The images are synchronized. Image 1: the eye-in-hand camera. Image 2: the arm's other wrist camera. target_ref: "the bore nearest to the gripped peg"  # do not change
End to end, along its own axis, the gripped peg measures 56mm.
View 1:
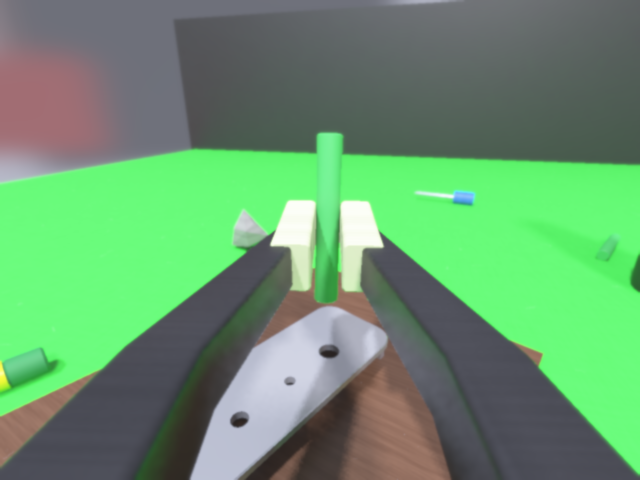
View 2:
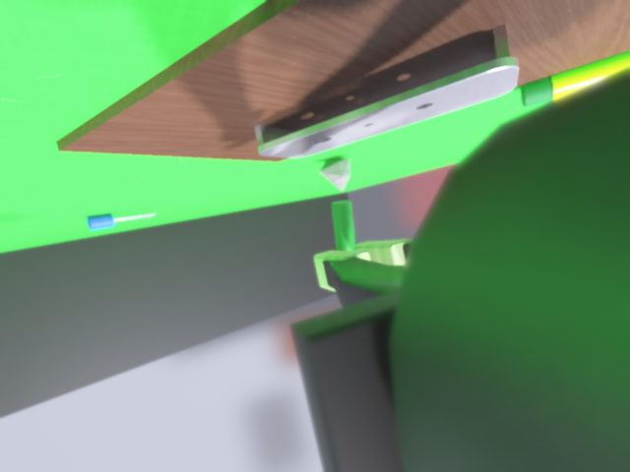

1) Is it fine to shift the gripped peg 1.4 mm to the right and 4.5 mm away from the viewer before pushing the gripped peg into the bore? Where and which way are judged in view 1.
Not yet. Tilt the gripped peg's tail end 10° toward the viewer, pivoting on its tip. Then make that move, and guide it straight in.

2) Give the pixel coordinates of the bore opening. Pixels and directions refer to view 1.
(328, 351)

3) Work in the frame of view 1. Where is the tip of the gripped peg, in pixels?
(326, 299)

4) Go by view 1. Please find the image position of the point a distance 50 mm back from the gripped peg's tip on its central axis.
(329, 154)

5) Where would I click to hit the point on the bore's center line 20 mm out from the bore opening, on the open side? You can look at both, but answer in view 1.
(329, 308)

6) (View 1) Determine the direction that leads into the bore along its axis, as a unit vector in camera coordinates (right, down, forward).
[-0.01, 0.93, 0.37]

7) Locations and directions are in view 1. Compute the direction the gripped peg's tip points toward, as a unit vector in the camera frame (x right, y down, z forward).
[-0.02, 0.98, 0.21]

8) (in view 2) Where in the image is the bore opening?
(321, 140)

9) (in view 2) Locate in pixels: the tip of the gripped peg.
(341, 202)

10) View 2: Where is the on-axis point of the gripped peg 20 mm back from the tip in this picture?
(346, 248)

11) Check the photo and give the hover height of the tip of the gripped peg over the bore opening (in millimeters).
26.8 mm

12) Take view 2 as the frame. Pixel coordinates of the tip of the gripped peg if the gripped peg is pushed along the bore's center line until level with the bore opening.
(328, 137)

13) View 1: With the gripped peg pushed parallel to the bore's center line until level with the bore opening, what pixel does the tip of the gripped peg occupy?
(325, 359)

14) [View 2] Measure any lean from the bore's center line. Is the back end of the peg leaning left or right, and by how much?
Left, 4°

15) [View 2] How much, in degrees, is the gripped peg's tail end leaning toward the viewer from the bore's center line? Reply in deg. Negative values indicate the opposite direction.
-9

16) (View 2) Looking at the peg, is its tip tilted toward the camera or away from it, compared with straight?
toward
